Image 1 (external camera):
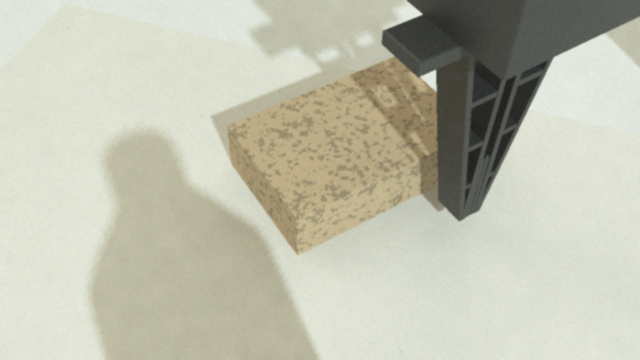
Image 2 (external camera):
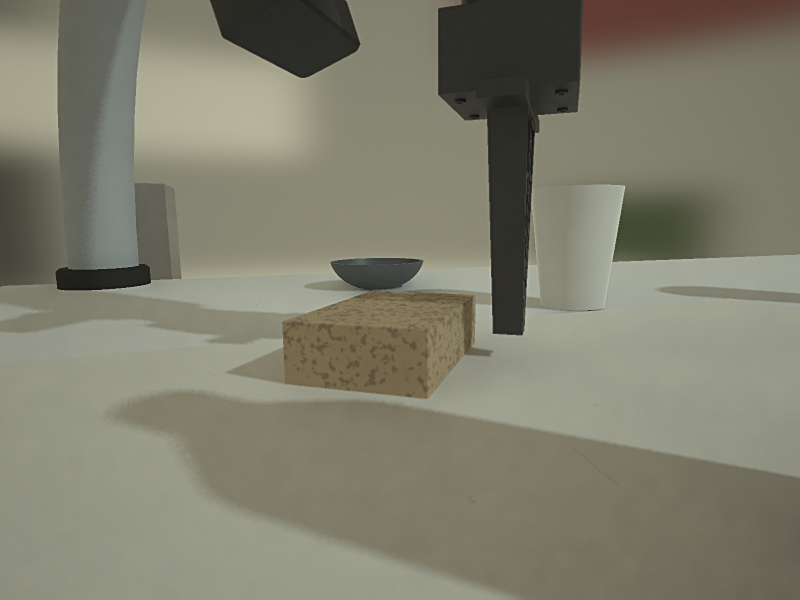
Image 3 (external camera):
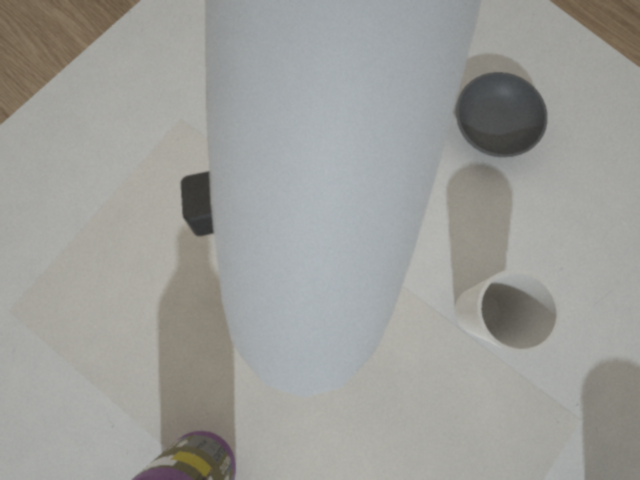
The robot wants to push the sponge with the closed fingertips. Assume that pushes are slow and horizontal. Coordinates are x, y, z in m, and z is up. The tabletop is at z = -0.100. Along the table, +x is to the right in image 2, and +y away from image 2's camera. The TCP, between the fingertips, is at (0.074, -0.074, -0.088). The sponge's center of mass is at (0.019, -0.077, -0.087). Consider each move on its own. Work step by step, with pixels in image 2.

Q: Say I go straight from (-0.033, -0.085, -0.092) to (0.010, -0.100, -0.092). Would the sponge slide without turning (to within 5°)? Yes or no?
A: Center of mass: (393, 333)
Path: (277, 348) to (369, 355)
Looking along the push, its line passes 0.025 m right of the center of mass.
Pushing on the right turns it counterclockwise.
Answer: No

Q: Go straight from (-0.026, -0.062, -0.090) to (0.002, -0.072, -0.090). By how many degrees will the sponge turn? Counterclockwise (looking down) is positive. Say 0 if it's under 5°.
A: Center of mass: (393, 333)
Path: (301, 332) to (357, 336)
Looking along the push, its line passes 0.001 m right of the center of mass.
That leaves almost no lever to turn it.
Answer: 0

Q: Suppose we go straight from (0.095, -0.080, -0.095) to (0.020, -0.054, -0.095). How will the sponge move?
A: Center of mass: (393, 333)
Path: (558, 349) to (394, 338)
Looking along the push, its line passes 0.022 m right of the center of mass.
Pushing on the right turns it counterclockwise.
Answer: It slides, and turns counterclockwise by about 30° (seen from above).

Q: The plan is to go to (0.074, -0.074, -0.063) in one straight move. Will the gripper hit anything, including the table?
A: Path of the gripper's tip: (508, 332) to (509, 278)
Height above the table: 0.012 m to 0.037 m
Nothing is in the way.
Answer: No.

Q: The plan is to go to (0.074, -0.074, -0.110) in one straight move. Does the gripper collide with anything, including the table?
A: Path of the gripper's tip: (508, 332) to (507, 376)
Height above the table: 0.012 m to -0.010 m
After 0.013 m, a finger hits the table at (495, 356).
Answer: Yes

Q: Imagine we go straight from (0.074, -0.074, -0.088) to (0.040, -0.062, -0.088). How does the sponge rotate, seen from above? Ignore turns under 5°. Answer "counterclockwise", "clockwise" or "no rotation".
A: Center of mass: (393, 333)
Path: (508, 332) to (434, 328)
Looking along the push, its line passes 0.021 m right of the center of mass.
Pushing on the right turns it counterclockwise.
Answer: counterclockwise

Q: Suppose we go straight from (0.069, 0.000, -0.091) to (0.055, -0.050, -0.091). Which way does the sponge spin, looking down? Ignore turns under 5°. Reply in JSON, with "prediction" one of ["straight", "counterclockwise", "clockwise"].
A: Center of mass: (393, 333)
Path: (475, 312) to (462, 329)
Looking along the push, its line passes 0.027 m left of the center of mass.
Pushing on the left turns it clockwise.
Answer: {"prediction": "clockwise"}

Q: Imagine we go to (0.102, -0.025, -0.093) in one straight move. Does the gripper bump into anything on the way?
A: Path of the gripper's tip: (508, 332) to (540, 321)
Height above the table: 0.012 m to 0.007 m
Nothing is in the way.
Answer: No
